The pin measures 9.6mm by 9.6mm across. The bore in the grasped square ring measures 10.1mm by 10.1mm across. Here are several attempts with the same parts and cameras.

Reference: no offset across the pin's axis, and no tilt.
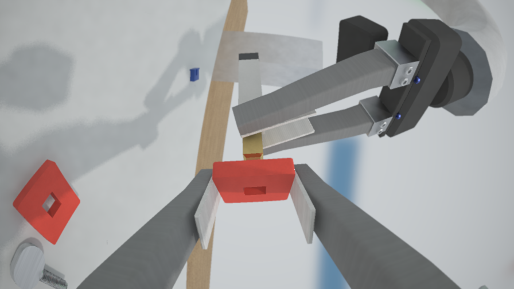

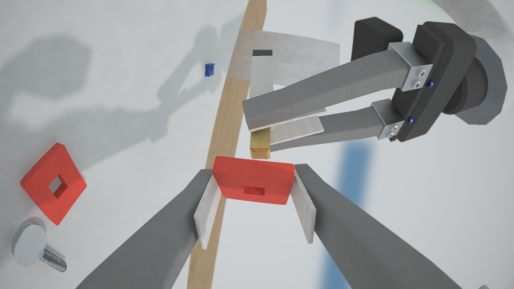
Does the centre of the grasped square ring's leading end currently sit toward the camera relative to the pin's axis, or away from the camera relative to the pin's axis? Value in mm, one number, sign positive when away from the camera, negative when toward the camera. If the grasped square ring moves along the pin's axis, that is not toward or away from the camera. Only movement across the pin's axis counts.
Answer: 1.5
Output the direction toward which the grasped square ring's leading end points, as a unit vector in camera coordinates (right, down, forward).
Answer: [0.13, -0.83, 0.54]
